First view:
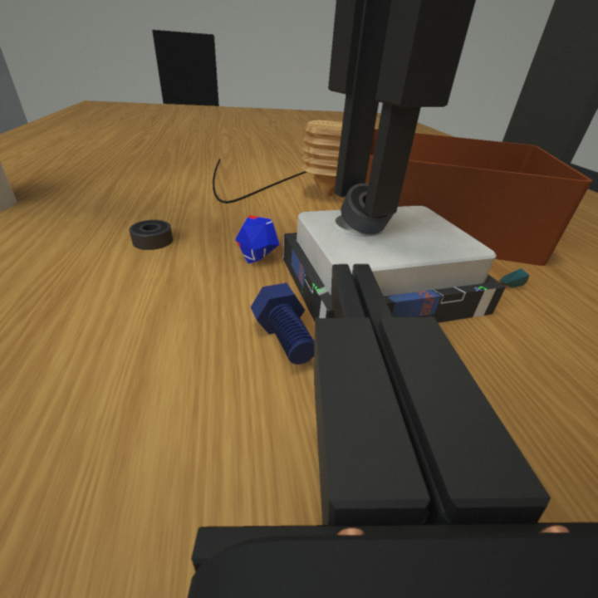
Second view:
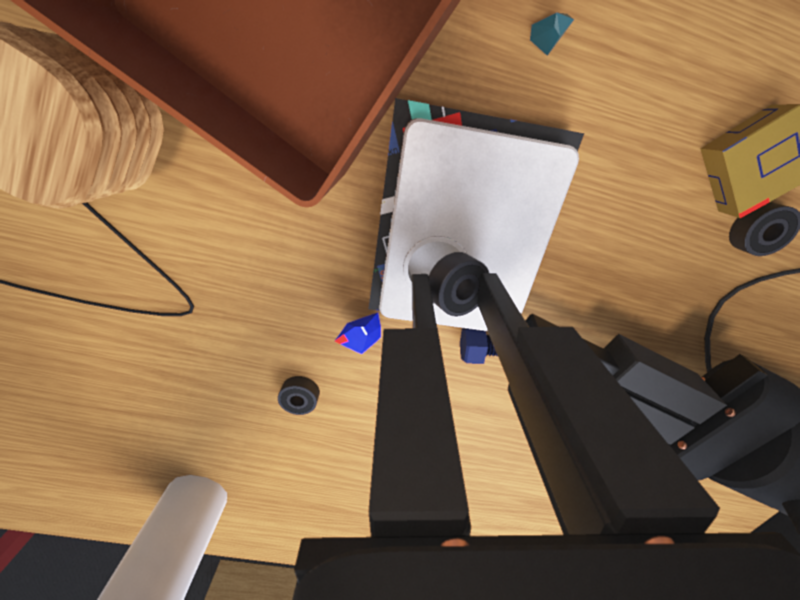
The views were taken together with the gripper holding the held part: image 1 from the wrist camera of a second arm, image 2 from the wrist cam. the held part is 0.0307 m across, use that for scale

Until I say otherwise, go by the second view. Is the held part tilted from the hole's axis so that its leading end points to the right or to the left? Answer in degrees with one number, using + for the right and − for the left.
-25
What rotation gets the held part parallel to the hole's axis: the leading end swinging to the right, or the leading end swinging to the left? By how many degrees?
right, 25°
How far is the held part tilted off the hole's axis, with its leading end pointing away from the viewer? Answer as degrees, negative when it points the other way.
-9
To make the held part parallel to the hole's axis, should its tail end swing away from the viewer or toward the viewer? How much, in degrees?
toward, 9°
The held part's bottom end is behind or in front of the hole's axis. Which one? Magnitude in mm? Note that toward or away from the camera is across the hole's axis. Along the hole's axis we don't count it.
behind, 5 mm
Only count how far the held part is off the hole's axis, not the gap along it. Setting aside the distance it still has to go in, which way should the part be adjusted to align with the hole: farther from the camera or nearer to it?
Nearer
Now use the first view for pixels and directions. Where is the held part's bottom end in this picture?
(363, 215)
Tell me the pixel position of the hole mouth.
(358, 222)
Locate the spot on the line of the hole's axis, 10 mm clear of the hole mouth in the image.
(360, 208)
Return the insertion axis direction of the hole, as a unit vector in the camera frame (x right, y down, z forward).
[-0.06, 0.81, 0.58]
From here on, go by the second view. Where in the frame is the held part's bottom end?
(452, 280)
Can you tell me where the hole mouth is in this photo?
(436, 269)
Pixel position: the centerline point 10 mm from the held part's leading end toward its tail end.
(463, 287)
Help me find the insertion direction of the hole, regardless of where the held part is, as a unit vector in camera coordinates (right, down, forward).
[-0.01, -0.49, 0.87]
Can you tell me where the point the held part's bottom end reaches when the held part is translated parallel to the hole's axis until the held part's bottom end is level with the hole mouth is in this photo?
(450, 273)
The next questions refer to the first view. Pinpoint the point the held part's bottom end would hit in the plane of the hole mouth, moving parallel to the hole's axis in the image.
(361, 227)
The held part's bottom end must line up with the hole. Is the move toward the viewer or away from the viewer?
away
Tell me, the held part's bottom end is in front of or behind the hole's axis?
in front
